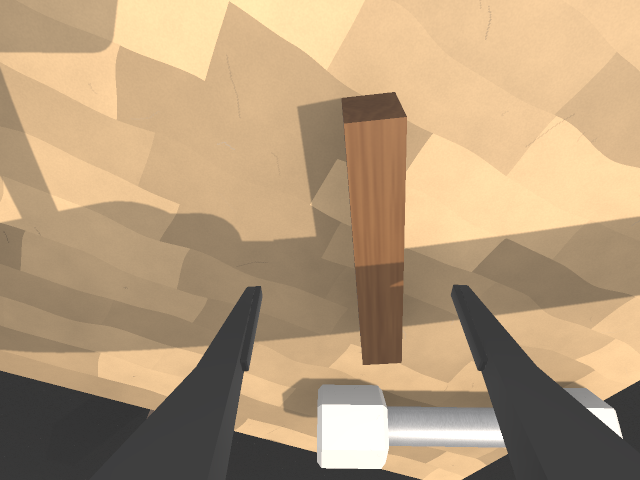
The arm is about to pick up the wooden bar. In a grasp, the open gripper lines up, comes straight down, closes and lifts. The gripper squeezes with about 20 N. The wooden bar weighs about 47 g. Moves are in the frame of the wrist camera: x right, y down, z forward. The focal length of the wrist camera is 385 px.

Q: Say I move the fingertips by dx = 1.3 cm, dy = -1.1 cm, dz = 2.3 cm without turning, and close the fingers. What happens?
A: It's held firmly, and lifts cleanly.

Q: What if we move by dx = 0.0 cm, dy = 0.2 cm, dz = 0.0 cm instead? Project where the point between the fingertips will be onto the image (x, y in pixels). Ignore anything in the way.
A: (356, 294)

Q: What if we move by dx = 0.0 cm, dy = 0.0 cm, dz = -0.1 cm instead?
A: (356, 290)

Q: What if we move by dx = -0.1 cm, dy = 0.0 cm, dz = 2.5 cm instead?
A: (349, 282)

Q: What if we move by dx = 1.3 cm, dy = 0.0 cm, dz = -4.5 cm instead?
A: (420, 311)
